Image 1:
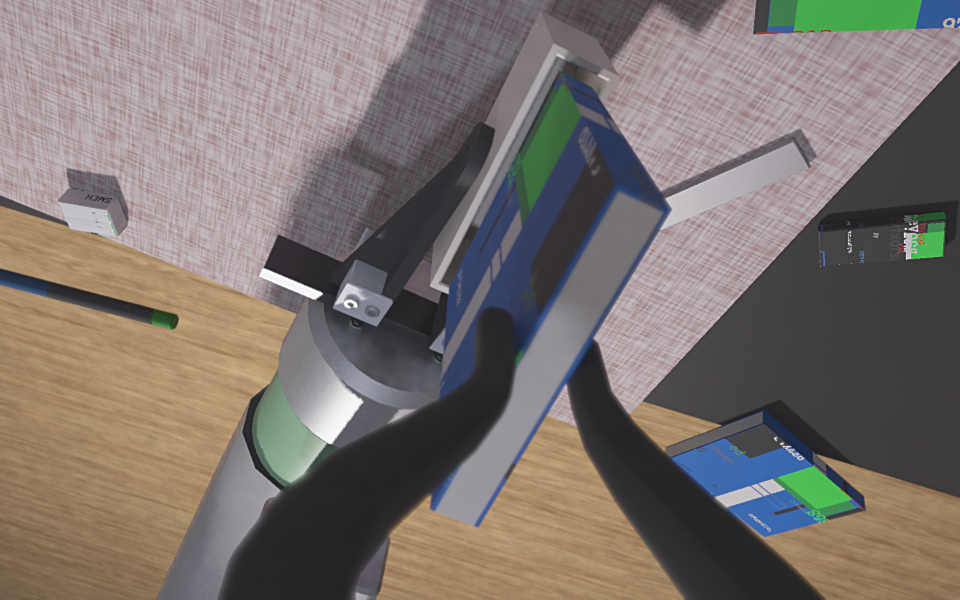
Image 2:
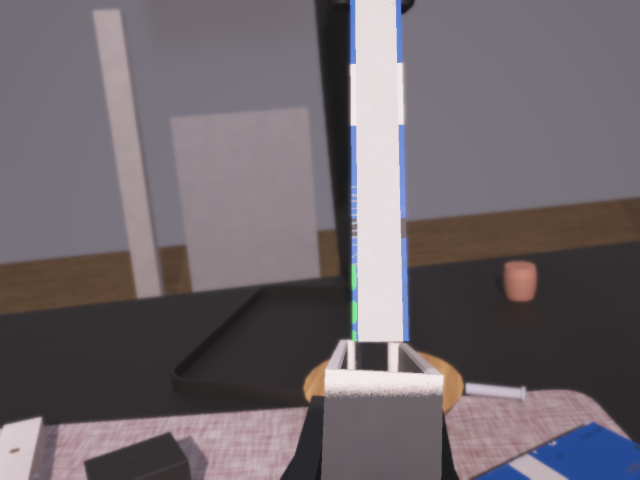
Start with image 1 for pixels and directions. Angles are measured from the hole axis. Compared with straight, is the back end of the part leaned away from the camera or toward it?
Toward the camera
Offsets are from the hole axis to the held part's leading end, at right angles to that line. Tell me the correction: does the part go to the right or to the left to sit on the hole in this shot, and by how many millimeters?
To the right, 0.7 millimeters
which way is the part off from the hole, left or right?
left
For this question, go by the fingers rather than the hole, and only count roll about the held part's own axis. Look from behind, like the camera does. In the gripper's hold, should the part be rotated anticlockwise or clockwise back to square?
It should be rotated anticlockwise by 5.7 degrees.
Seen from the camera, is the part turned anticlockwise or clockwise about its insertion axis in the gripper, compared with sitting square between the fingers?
Clockwise
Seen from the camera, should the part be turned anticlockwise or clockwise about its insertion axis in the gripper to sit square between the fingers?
Anticlockwise
